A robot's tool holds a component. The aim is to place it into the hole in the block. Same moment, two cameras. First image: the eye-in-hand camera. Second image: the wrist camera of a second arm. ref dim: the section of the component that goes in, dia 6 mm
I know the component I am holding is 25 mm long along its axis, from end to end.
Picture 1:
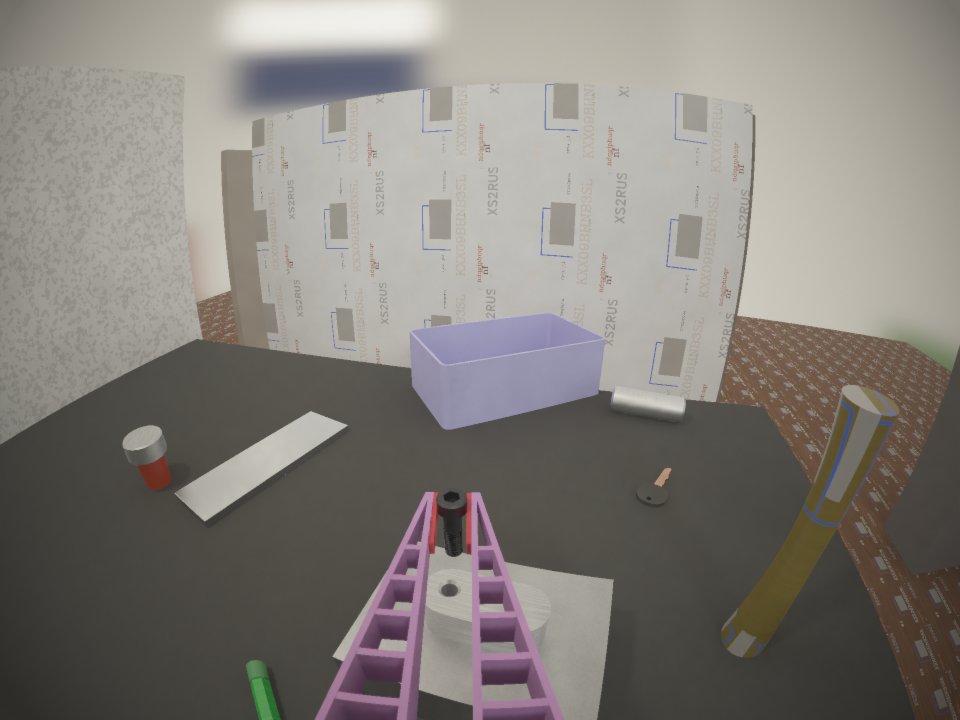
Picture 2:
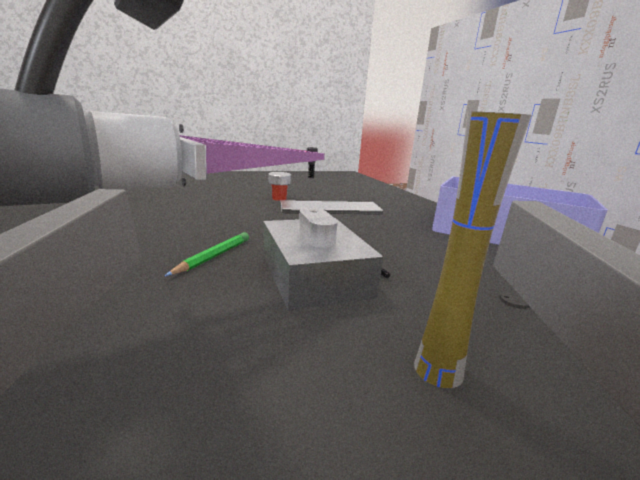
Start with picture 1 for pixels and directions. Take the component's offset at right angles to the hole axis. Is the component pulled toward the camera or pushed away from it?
pulled

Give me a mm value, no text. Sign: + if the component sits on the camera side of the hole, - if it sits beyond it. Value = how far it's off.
7

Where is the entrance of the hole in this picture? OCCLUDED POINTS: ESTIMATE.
(449, 588)

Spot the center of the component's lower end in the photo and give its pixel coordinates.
(454, 550)

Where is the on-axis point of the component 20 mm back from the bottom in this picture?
(452, 508)

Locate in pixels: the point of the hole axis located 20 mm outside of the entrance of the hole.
(447, 555)

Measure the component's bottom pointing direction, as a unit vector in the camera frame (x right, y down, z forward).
[-0.01, 0.93, 0.38]

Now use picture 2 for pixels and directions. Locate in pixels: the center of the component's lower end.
(311, 177)

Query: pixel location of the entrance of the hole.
(313, 210)

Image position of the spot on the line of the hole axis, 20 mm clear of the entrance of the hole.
(315, 188)

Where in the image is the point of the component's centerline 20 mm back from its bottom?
(312, 153)

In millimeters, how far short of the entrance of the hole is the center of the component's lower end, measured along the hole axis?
30 mm

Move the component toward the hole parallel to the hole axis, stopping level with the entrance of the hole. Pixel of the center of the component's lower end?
(309, 212)

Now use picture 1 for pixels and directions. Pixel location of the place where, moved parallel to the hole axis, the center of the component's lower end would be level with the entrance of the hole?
(456, 602)
